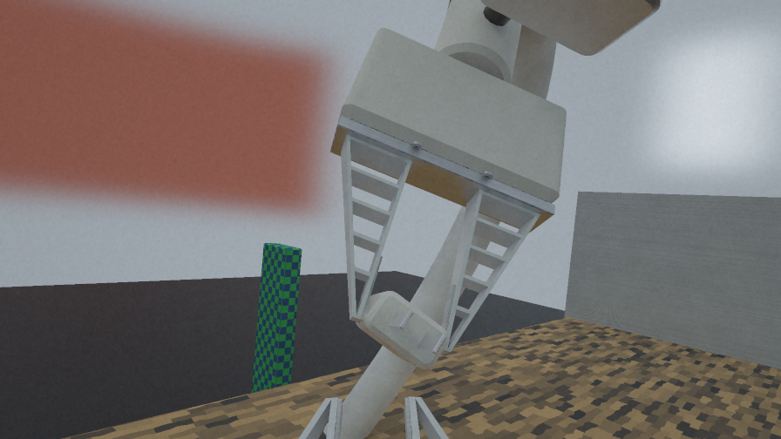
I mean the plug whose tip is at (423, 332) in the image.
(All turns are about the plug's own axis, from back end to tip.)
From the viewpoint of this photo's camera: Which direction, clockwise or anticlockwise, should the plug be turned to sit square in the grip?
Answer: Anticlockwise

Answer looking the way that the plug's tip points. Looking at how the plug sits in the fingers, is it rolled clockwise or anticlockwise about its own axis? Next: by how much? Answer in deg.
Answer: Anticlockwise, 16°

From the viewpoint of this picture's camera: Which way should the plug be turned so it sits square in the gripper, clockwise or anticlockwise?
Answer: Anticlockwise

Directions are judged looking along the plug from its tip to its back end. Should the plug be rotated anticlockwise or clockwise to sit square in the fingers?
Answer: Anticlockwise
